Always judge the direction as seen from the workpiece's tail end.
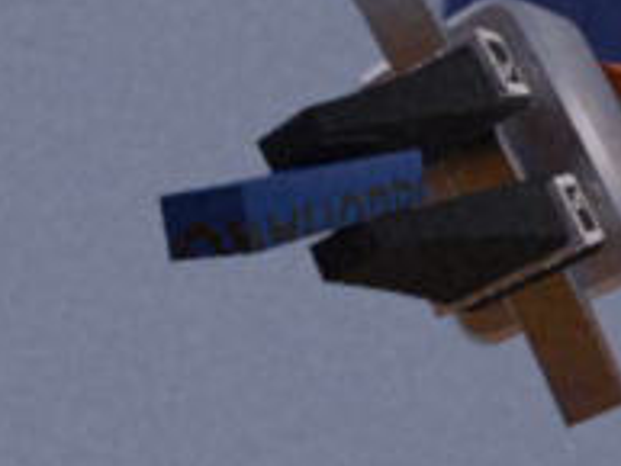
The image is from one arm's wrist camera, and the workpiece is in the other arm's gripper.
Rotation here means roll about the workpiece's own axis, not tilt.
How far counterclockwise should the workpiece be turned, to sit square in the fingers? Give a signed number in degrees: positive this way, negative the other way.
-21

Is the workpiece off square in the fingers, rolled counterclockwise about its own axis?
yes
